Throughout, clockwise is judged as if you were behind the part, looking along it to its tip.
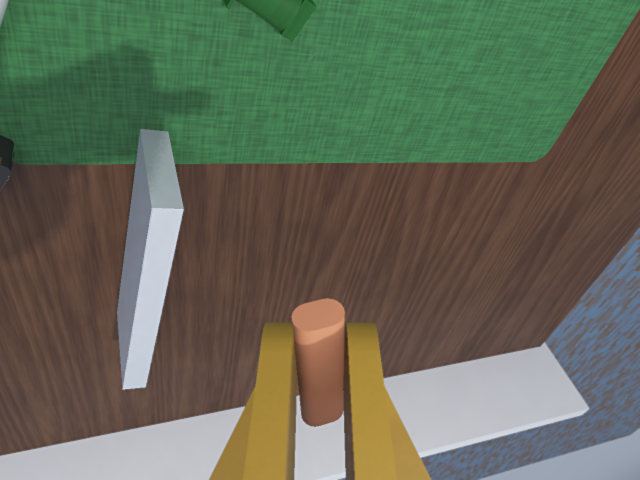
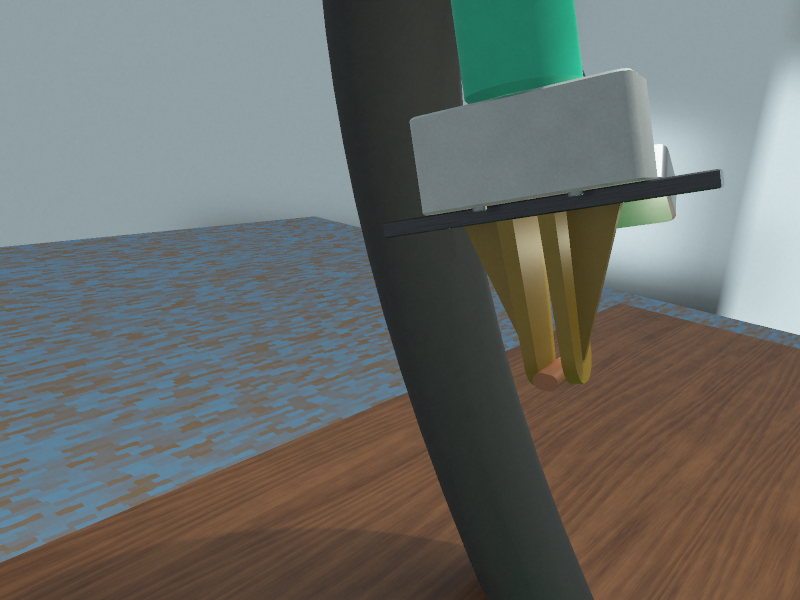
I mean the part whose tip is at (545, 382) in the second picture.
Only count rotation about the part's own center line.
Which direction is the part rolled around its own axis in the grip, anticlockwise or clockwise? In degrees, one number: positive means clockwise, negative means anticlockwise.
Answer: -17
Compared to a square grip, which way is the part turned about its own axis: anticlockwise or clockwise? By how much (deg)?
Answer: anticlockwise, 17°
